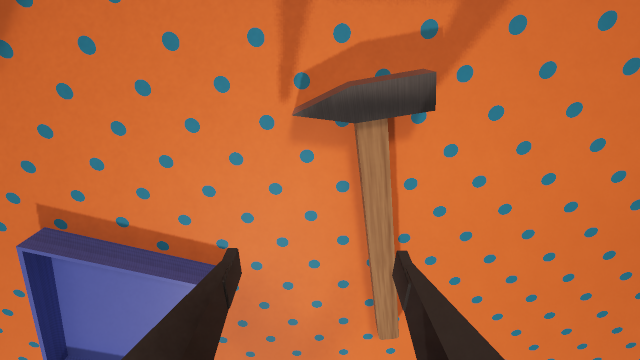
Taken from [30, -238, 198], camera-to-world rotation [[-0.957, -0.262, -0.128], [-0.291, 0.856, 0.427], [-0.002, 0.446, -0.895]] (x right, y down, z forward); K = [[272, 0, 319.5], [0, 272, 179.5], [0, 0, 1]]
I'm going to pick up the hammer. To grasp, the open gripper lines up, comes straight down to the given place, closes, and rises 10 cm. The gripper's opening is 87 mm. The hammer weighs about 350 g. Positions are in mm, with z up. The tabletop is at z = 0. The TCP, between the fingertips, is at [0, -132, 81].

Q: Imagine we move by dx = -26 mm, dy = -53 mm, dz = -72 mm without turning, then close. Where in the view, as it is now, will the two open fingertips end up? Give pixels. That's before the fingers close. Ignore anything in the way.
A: [314, 145] and [433, 147]

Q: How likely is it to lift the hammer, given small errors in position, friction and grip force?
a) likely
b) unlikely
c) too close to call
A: a

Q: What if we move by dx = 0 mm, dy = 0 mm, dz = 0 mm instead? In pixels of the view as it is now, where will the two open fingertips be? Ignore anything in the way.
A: [240, 260] and [394, 262]

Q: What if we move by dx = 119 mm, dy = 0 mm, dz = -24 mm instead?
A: [51, 186] and [198, 188]

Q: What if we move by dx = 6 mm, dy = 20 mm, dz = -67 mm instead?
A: [250, 218] and [357, 220]

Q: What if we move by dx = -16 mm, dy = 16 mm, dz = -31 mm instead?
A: [271, 251] and [395, 253]

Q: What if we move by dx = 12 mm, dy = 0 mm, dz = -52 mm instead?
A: [243, 207] and [362, 208]

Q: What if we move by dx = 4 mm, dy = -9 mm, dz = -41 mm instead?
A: [252, 207] and [379, 208]

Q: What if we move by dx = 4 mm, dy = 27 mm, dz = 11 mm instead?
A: [220, 308] and [373, 310]

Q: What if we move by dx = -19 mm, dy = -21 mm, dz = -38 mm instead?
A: [289, 204] and [420, 206]
